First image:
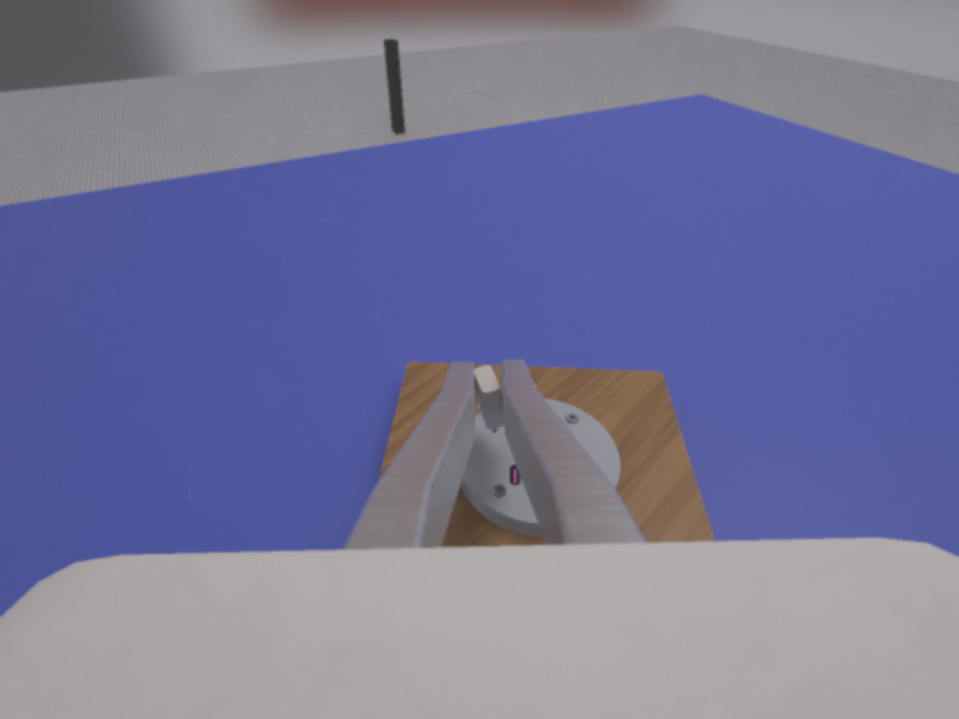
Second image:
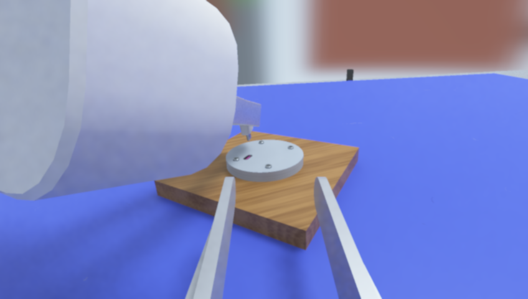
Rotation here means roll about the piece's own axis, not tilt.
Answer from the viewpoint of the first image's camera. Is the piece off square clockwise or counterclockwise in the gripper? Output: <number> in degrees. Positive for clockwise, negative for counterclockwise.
-16
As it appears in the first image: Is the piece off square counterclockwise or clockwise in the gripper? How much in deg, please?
counterclockwise, 16 degrees
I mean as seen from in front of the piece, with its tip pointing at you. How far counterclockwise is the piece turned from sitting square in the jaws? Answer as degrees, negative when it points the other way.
-16
